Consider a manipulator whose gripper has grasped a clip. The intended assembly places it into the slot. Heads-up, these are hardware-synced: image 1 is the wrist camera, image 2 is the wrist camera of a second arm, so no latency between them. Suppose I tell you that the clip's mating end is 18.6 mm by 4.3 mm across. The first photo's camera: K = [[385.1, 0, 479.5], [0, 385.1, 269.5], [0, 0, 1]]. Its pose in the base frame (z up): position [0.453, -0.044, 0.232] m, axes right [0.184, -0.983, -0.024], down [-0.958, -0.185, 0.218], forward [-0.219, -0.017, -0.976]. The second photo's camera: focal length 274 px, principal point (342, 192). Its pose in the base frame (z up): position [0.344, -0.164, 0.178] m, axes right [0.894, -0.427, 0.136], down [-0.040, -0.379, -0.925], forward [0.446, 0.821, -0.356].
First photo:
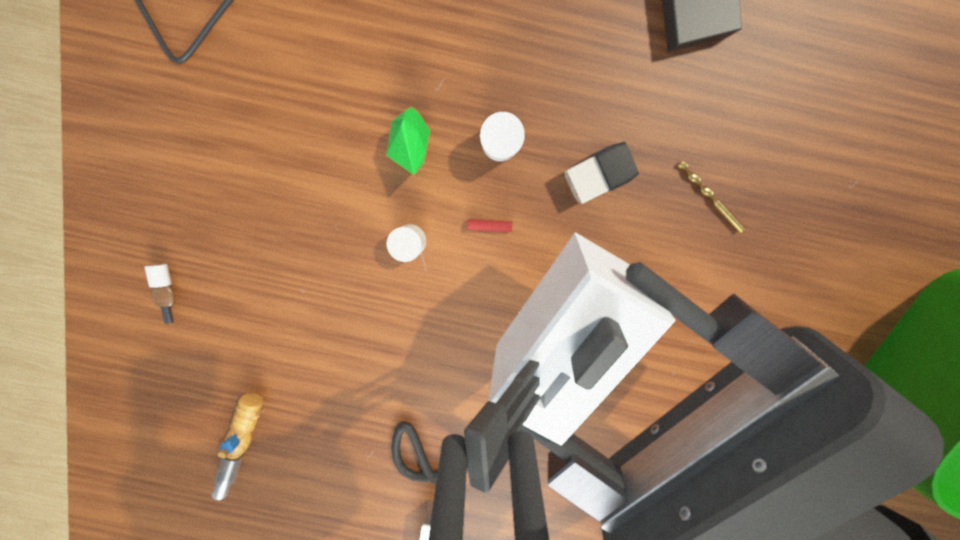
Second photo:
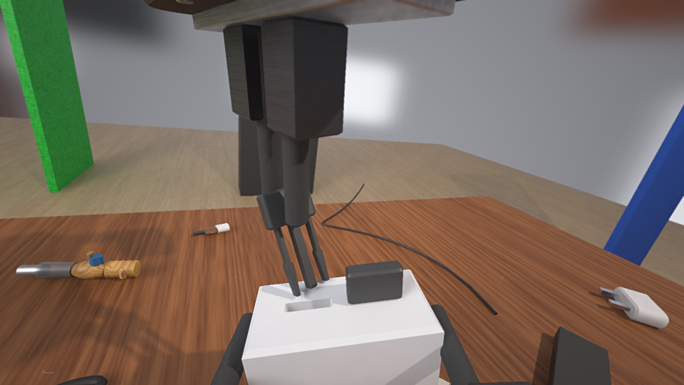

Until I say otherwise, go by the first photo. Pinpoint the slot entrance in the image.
(552, 390)
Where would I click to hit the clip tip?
(535, 379)
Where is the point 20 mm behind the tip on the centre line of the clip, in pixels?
(512, 411)
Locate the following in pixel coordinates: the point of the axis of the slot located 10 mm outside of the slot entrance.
(554, 408)
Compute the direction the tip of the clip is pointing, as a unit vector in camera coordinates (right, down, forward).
[0.51, -0.33, 0.80]
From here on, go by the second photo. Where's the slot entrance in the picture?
(308, 305)
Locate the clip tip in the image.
(312, 287)
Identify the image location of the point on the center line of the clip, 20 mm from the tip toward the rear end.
(298, 243)
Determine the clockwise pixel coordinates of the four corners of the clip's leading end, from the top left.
(293, 295), (324, 278), (329, 279), (297, 297)
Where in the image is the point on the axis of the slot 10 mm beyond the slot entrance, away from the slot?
(306, 285)
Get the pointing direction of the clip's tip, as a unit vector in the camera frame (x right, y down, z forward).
[0.28, 0.96, 0.04]
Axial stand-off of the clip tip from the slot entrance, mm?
1.1 mm
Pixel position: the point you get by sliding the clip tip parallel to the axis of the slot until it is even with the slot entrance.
(312, 289)
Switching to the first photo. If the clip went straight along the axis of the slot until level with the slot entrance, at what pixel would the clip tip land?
(535, 377)
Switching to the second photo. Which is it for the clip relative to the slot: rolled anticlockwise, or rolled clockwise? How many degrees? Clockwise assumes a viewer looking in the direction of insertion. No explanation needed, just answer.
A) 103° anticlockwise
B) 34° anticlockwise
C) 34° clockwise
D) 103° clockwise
B
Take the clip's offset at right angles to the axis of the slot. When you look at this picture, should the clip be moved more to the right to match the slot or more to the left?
left
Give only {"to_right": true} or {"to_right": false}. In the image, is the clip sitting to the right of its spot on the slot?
{"to_right": true}
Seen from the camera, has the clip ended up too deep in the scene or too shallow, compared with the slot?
Too deep
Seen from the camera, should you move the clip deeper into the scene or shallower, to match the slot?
Shallower
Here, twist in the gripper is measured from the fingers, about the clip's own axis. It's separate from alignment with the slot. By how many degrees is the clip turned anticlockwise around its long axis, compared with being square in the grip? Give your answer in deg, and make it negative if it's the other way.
0
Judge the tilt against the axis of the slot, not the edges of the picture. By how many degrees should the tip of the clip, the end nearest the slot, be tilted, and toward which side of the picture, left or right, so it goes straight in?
10° to the left
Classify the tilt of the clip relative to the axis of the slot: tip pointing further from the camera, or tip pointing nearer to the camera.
nearer
